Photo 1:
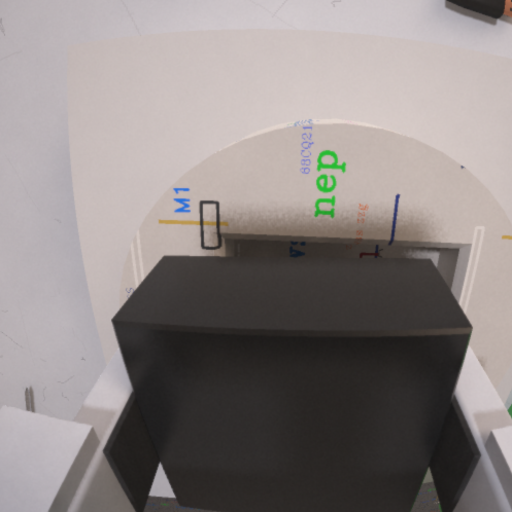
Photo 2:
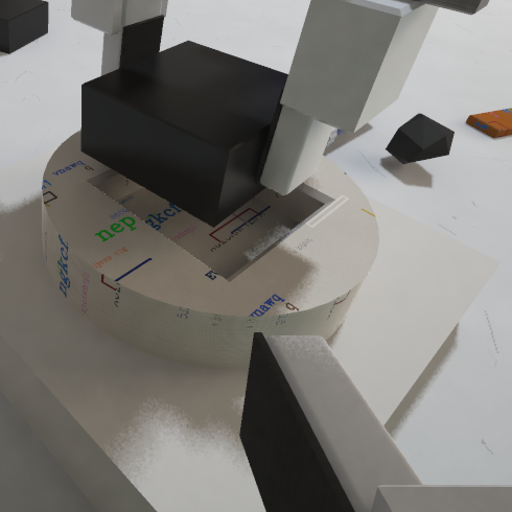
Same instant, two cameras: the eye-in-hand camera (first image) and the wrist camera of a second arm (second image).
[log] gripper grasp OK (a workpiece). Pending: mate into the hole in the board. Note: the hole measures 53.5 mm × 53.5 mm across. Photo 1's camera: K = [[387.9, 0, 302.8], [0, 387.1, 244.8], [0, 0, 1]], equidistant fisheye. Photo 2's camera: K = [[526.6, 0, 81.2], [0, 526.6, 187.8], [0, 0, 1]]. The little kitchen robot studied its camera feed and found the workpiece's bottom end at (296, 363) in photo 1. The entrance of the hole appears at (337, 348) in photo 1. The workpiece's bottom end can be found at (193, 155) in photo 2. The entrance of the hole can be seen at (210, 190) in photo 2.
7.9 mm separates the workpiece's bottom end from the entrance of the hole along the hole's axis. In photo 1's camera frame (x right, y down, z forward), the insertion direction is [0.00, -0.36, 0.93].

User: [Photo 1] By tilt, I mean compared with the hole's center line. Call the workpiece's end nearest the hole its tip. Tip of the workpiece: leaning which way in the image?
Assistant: Right

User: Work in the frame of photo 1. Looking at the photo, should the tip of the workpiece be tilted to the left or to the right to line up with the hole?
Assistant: To the left.

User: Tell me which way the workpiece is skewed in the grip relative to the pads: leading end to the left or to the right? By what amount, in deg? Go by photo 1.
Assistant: 2 degrees right

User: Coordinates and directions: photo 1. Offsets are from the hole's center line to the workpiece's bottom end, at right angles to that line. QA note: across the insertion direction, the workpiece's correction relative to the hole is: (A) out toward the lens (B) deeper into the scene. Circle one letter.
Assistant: B

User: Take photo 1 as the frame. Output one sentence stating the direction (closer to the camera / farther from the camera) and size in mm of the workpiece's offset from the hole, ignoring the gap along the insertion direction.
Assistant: The workpiece is 2.5 mm closer to the camera.

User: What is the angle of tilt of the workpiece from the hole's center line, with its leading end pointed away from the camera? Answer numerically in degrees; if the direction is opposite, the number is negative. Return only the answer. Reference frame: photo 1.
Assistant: -1

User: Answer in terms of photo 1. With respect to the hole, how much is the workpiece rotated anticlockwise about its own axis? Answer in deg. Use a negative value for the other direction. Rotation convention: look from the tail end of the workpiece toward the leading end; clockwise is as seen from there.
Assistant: 3

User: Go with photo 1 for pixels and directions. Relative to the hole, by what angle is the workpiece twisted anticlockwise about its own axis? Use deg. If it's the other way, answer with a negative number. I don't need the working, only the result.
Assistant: 3
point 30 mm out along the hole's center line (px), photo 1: (348, 442)
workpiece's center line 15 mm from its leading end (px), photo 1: (293, 411)
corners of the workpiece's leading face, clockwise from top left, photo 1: (168, 256), (426, 259), (394, 434), (202, 429)
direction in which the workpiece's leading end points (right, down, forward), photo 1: [0.03, -0.38, 0.92]
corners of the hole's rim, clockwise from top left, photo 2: (94, 181), (197, 131), (327, 199), (227, 274)
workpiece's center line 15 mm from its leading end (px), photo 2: (200, 114)
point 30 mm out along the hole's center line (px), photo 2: (229, 108)
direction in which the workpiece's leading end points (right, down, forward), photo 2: [-0.01, 0.80, 0.60]
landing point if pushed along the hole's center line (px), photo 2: (189, 174)
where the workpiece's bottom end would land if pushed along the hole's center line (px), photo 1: (297, 342)
